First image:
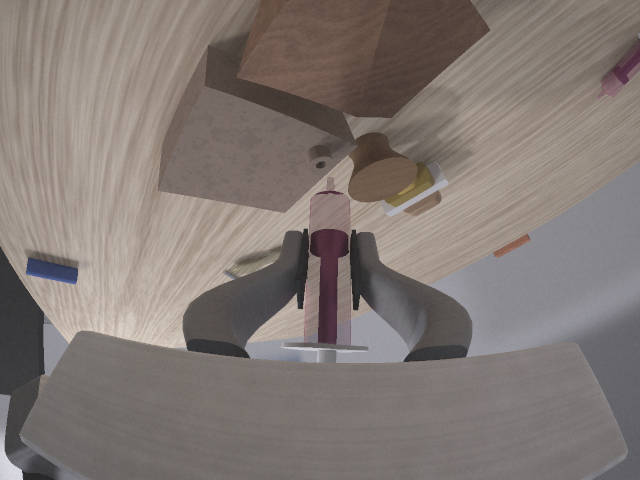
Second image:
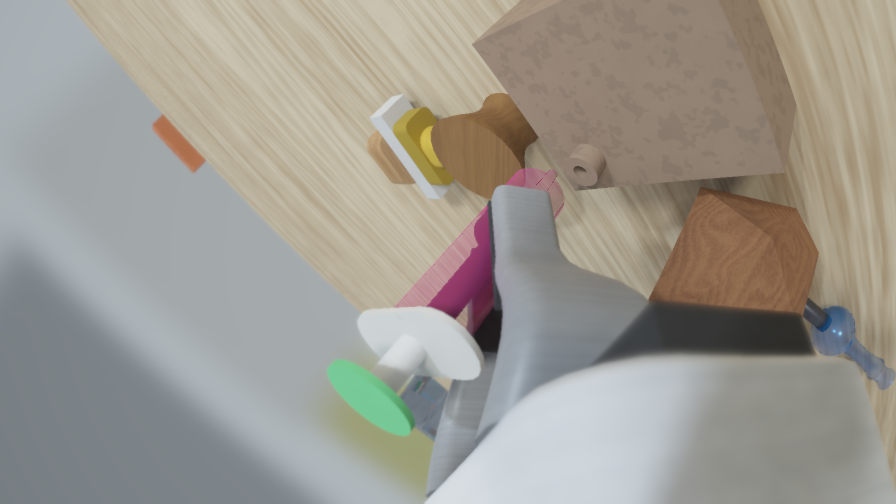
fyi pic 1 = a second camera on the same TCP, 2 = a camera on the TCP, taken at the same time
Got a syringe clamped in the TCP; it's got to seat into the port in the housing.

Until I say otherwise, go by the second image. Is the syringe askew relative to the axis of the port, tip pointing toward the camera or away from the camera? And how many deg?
Away, 15 deg
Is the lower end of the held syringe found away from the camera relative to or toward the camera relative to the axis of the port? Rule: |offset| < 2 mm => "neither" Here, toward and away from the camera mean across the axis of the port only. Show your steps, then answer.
The second image: tip at (553, 173), port at (580, 172)
The first image: tip at (330, 178), port at (321, 165)
Let g be the gap along the axis, d the offset away from the second image's camera, and s the offset to the right in the second image
s ≈ -6.4 mm
In the second image it looks 4.7 mm out along the axis: 0.78 g + 0.63 d + 0.02 s = 4.7
In the first image it looks 2.1 mm across the axis (right is positive): 0.96 d + 0.28 s = 2.1
Solving: g = 2.9 mm, d = 4.1 mm
Answer: Away
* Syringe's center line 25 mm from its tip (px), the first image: (329, 231)
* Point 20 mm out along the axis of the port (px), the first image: (333, 205)
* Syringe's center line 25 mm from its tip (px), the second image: (515, 221)
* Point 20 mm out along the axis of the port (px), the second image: (548, 221)
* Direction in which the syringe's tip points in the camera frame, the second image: [0.53, -0.59, 0.60]
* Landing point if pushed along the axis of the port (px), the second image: (557, 167)
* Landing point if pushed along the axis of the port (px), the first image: (328, 173)
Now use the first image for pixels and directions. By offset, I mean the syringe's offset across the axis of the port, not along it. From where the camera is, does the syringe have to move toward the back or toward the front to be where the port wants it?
front
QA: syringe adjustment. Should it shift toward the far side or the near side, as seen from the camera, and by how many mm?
Near side, 7.3 mm
